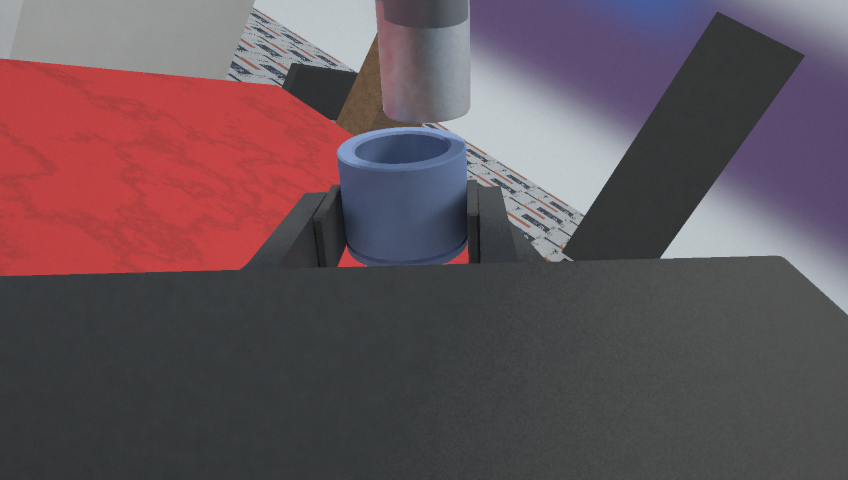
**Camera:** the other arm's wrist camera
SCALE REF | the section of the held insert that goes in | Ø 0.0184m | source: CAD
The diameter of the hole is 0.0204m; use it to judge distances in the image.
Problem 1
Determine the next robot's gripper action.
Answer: Shift the held insert 5.8 mm to the left. Then guide it straight in.
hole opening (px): x=401, y=146
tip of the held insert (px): x=427, y=111
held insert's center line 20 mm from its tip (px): x=422, y=10
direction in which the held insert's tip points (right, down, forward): [0.04, 0.89, 0.46]
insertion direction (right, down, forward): [0.04, 0.89, 0.46]
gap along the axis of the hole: 7.5 mm
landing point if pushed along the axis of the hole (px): x=428, y=145
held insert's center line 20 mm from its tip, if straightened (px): x=422, y=10
